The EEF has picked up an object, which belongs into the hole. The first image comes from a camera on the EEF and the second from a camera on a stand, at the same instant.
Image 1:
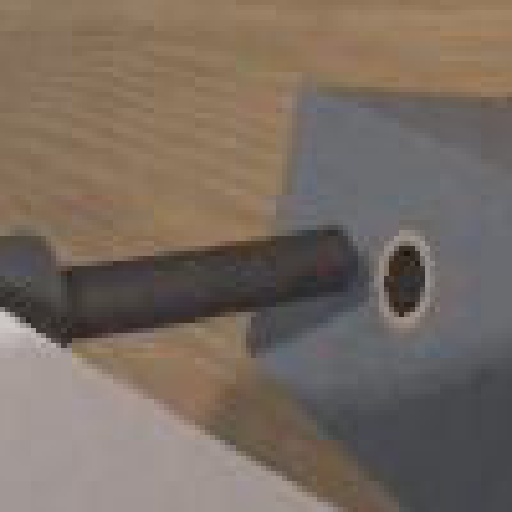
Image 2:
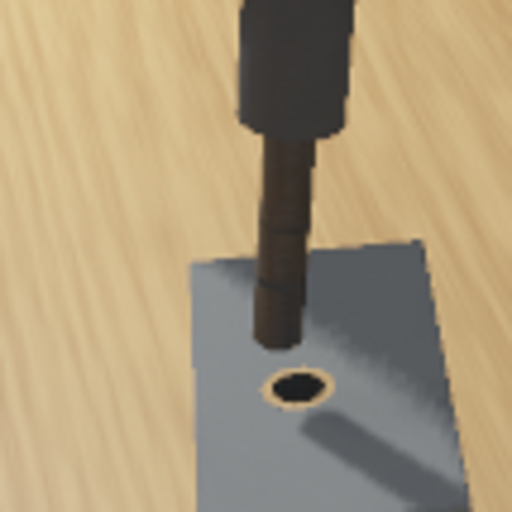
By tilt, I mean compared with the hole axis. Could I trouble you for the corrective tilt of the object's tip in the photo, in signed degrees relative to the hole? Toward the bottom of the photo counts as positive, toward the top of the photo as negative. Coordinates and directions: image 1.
+10°
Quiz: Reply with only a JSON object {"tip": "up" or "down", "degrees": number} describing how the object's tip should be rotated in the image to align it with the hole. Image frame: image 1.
{"tip": "down", "degrees": 10}
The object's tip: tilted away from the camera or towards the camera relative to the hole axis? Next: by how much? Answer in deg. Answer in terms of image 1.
0 deg
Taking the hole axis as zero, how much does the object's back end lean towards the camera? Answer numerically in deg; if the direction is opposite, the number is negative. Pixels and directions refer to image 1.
0
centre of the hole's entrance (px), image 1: (404, 280)
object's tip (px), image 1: (345, 257)
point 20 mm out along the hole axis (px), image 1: (222, 277)
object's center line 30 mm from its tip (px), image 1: (42, 308)
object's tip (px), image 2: (277, 343)
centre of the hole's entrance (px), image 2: (298, 388)
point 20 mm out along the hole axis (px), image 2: (281, 251)
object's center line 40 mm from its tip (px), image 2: (296, 35)
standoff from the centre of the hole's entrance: 7.2 mm
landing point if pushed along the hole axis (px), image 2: (283, 391)
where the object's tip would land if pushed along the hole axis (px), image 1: (406, 258)
